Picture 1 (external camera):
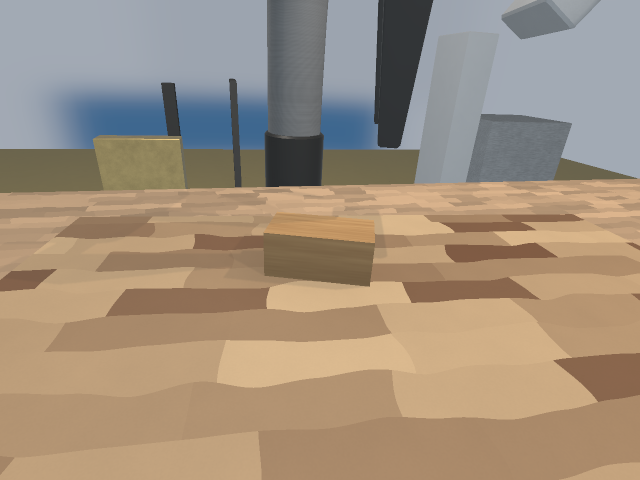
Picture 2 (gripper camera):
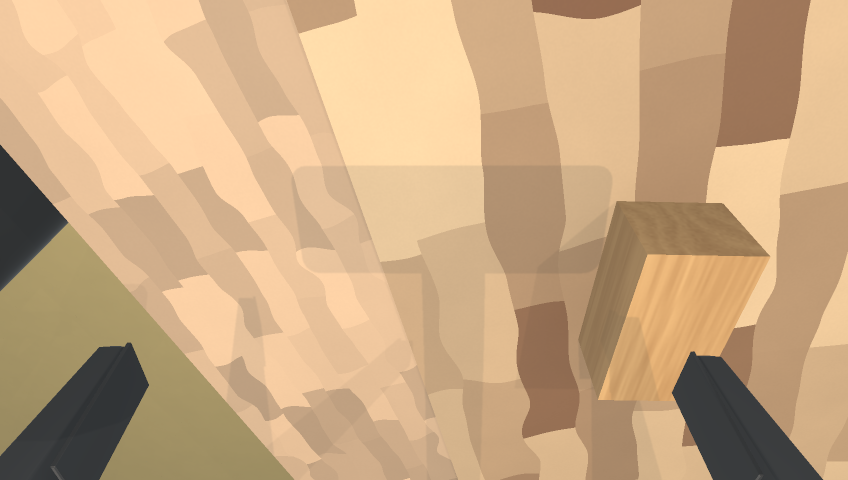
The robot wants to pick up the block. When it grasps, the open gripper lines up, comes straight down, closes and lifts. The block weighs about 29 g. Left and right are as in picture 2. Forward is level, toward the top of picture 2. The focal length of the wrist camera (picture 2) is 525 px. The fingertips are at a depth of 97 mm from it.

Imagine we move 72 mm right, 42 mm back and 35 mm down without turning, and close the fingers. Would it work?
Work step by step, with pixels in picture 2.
Open fingertips: (495, 368) and (842, 374)
Their height above the table: 33 mm
Way in: clear.
Between the pads: nothing. They close 6 mm short of it.
Answer: No
